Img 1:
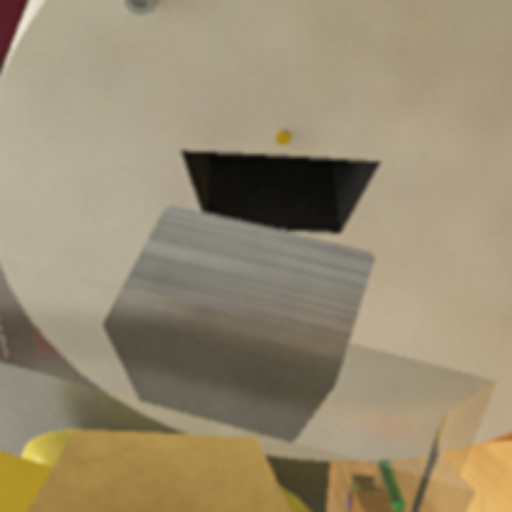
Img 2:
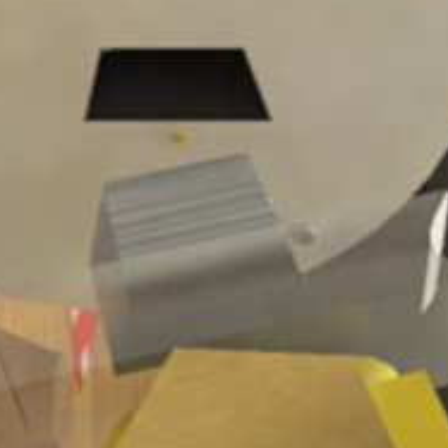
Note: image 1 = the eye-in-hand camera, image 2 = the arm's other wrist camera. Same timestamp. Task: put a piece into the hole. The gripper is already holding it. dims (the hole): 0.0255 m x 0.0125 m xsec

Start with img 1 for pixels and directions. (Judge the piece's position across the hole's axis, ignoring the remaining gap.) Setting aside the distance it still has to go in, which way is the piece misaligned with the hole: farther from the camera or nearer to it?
Nearer

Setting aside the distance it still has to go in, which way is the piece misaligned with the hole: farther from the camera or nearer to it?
Nearer

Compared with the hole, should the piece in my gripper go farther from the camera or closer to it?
It should go farther from the camera.

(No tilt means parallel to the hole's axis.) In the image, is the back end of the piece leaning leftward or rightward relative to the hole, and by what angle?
Leftward, 17°

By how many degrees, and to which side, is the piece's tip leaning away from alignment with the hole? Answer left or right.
17 degrees, right

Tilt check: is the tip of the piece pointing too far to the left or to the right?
right

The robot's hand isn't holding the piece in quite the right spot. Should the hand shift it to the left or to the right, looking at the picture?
It should shift it to the right.

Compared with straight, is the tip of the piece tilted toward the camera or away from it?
The tip is tilted 2° toward the camera.
